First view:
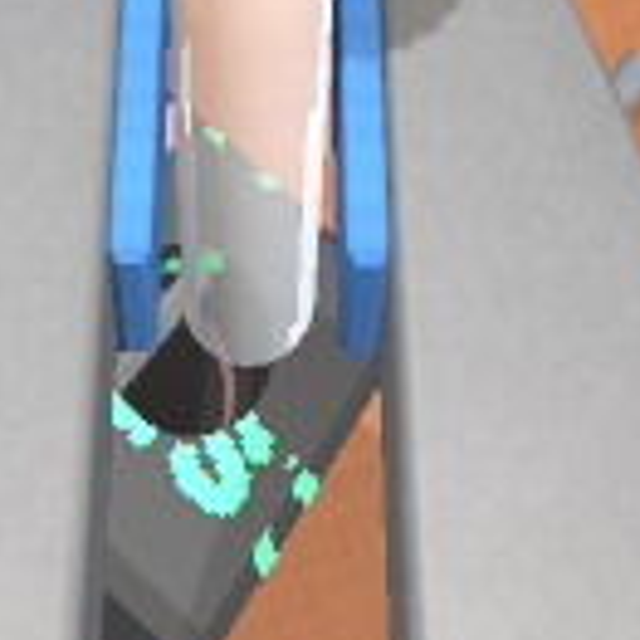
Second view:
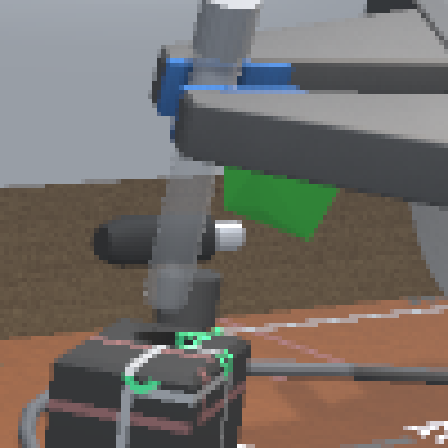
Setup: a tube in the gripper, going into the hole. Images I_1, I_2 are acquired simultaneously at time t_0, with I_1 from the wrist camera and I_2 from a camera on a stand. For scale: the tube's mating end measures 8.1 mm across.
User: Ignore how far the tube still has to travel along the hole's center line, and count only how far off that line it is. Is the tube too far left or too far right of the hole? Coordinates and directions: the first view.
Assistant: right

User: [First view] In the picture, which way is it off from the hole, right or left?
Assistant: right

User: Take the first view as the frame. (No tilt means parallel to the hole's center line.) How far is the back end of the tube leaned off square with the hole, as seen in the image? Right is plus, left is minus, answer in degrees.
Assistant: -18°

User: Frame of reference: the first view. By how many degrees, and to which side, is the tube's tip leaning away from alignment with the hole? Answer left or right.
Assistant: 18 degrees, right
